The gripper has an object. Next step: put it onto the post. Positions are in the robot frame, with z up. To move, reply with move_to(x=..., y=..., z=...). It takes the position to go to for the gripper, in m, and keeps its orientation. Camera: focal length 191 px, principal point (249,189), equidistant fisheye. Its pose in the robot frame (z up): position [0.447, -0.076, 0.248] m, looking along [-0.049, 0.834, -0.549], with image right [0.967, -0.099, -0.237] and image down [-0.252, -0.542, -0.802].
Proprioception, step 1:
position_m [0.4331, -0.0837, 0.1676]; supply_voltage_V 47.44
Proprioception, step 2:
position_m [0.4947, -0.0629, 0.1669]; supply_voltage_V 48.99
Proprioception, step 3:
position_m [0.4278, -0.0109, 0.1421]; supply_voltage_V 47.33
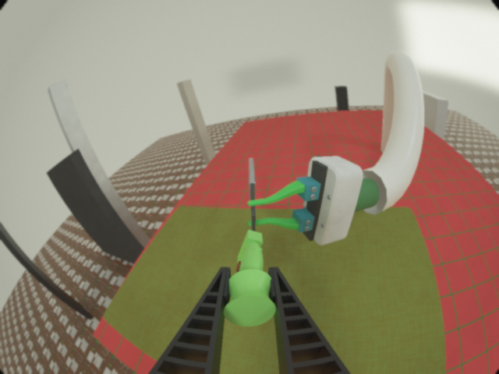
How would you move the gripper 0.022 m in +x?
move_to(x=0.4498, y=-0.0109, z=0.1421)
